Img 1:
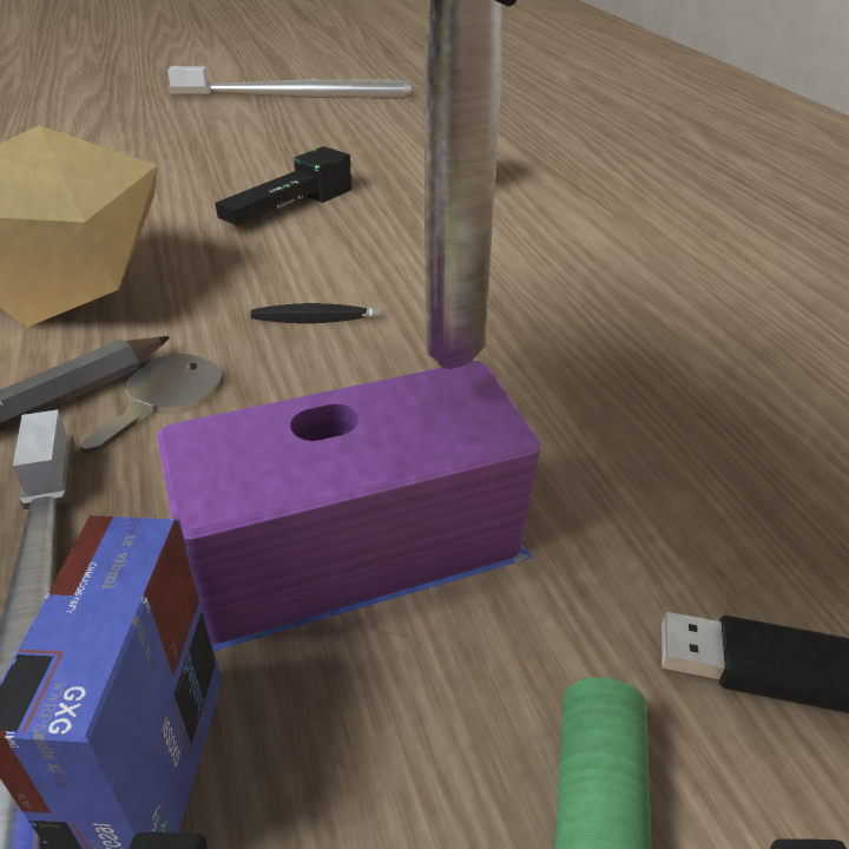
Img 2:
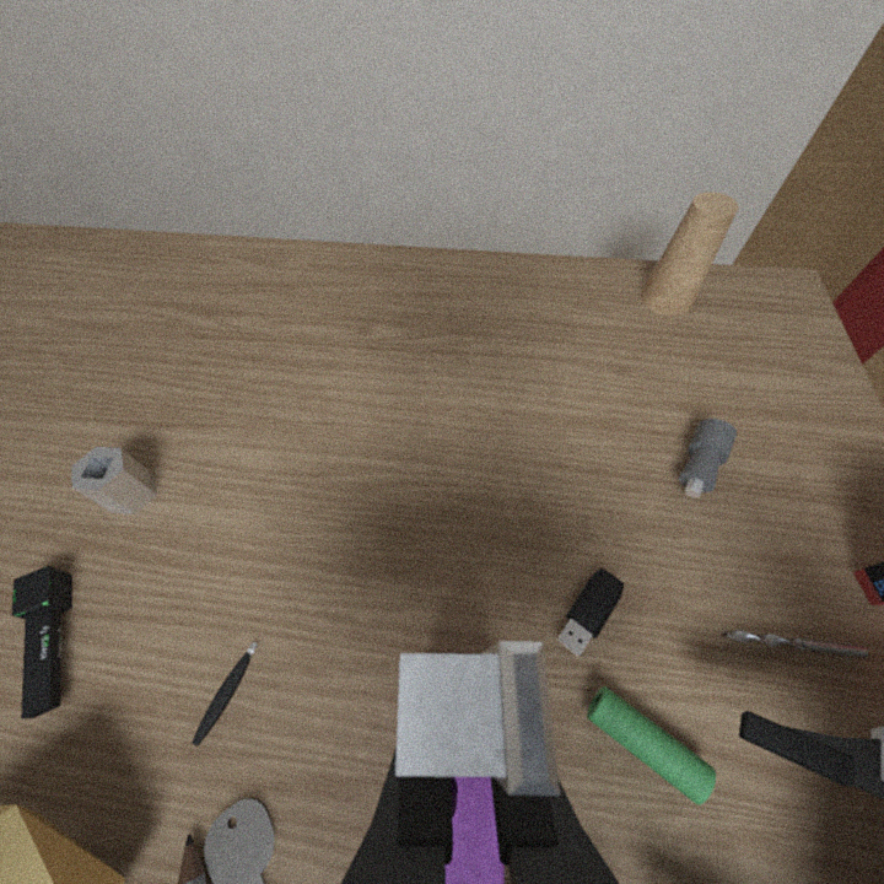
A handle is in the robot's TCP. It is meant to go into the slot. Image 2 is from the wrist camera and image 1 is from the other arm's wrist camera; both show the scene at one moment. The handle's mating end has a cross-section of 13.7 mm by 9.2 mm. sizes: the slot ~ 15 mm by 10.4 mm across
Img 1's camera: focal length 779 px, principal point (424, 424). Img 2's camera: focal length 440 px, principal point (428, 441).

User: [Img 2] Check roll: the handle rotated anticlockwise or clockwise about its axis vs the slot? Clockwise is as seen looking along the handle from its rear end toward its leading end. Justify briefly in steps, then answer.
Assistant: Across its leading end, its midline runs from (448, 683) to (449, 709)
Matched to the slot, that would run from (450, 683) to (448, 709)
So it's rolled about 6° anticlockwise
=> anticlockwise
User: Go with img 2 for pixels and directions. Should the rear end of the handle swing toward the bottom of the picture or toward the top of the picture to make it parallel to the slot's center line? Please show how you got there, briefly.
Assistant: Leading end at (449, 696)
50 mm back along its center line: (457, 698)
If it were straight, that would be at (462, 690)
The difference has a component of 7.4 px toward the bottom of the picture
At about 4.17 px/mm, that's 7.4 / 4.17 = 1.8 mm
Its rear end leans asin(1.8 / 50) = 2° that way, so its leading end points toward the top of the picture
=> up
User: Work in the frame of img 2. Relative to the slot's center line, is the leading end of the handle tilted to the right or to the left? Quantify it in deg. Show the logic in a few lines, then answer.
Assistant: Leading end at (449, 696)
50 mm back along its center line: (457, 698)
If it were straight, that would be at (462, 690)
The difference has a component of 4.9 px to the left
At about 3.61 px/mm, that's 4.9 / 3.61 = 1.4 mm
Its rear end leans asin(1.4 / 50) = 2° that way, so its leading end points to the right
=> right, 2°
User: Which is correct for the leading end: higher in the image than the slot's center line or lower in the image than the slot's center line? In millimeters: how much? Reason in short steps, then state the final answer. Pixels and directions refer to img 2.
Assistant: Leading end at (449, 696), slot at (442, 796)
Gap along the axis ≈ 9.2 mm
Pushed straight in, it lands at (447, 697)
Its miss has a component of 98.9 px toward the top of the picture
Scale that way ≈ 3.25 px/mm
Offset = 98.9 / 3.25 = 30.4 mm
=> higher, 30.4 mm
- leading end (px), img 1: (455, 359)
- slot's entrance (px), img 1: (324, 422)
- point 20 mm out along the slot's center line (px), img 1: (319, 348)
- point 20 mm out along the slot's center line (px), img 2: (446, 806)
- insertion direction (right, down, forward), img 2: [-0.03, 0.52, 0.85]
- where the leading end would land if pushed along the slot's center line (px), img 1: (452, 391)
